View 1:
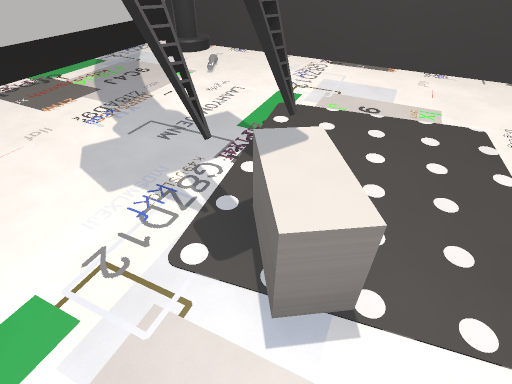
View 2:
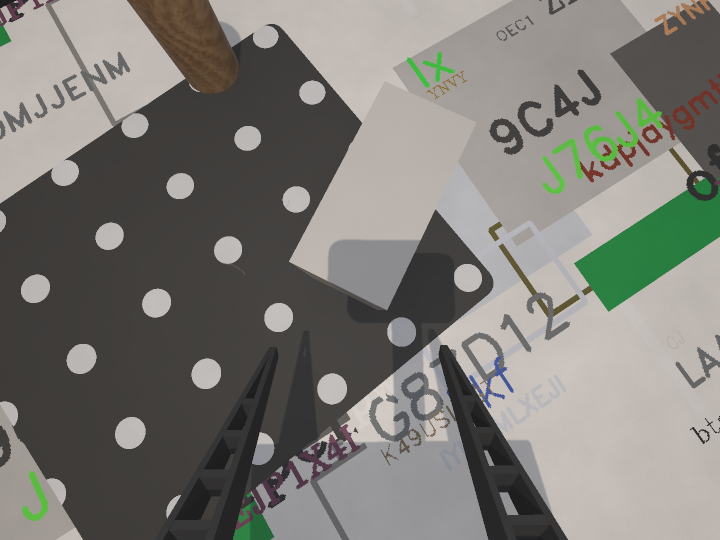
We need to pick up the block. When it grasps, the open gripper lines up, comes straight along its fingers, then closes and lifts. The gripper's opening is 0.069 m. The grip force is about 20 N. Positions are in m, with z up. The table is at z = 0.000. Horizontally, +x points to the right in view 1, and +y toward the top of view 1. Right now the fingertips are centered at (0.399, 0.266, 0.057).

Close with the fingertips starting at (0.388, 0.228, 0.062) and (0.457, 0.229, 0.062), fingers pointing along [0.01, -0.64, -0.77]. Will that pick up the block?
Yes.
